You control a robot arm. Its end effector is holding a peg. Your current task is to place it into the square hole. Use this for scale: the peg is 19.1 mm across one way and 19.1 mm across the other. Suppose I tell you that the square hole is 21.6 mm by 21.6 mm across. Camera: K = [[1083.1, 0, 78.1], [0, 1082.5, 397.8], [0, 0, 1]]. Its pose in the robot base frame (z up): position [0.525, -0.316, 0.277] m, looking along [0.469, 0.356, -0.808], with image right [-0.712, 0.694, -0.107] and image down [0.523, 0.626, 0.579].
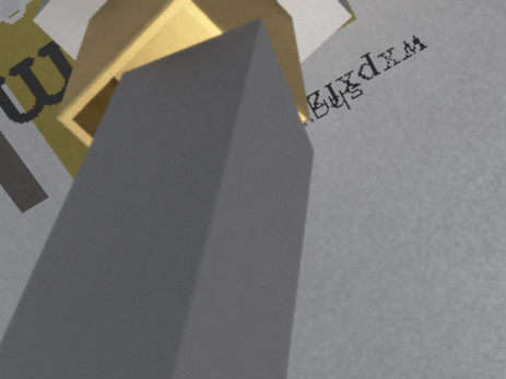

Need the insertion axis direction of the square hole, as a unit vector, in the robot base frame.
[0.00, 0.00, -1.00]
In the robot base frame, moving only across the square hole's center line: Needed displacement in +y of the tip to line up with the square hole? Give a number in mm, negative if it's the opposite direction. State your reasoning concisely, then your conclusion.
Move right ≈ -5.0 mm, along [-0.73, 0.68, 0.00]
Move away from the camera ≈ 3.8 mm, along [0.68, 0.73, 0.00]
y: -5.0 × 0.68 + 3.8 × 0.73 = -0.6 mm
Answer: -0.6
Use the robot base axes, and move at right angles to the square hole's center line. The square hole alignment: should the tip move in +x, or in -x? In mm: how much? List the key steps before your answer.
Move right ≈ -5.0 mm, along [-0.73, 0.68, 0.00]
Move away from the camera ≈ 3.8 mm, along [0.68, 0.73, 0.00]
x: -5.0 × -0.73 + 3.8 × 0.68 = 6.2 mm
Answer: +x, 6.2 mm
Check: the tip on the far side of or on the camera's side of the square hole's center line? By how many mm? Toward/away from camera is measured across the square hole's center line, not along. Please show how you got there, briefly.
Tip at (218, 112), square hole at (181, 119)
Gap along the axis ≈ 7.2 mm
Pushed straight in, it lands at (219, 92)
Its miss has a component of 26.8 px towards the camera
Scale that way ≈ 7.08 px/mm
Offset = 26.8 / 7.08 = 3.8 mm
Answer: camera's side, 3.8 mm
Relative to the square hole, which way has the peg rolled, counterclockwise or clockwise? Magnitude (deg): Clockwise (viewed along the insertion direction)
clockwise, 21°
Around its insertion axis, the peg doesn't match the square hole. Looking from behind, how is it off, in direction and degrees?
Clockwise by 21°
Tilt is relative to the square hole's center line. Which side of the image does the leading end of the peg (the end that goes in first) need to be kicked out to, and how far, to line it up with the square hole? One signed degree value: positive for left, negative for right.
7°
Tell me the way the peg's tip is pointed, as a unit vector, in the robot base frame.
[-0.14, 0.02, -0.99]
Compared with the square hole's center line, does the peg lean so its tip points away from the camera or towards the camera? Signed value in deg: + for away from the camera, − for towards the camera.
-5
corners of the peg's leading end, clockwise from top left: (122, 72), (261, 17), (314, 151), (181, 195)
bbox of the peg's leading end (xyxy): [122, 17, 314, 195]
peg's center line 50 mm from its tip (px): (155, 340)
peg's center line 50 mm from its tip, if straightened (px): (217, 308)
